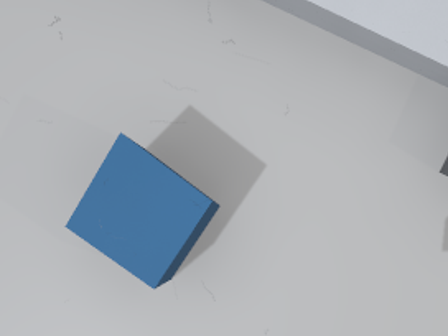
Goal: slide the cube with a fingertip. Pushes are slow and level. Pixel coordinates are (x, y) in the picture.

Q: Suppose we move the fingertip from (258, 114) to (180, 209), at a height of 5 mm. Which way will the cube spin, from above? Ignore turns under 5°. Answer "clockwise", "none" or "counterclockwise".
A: clockwise
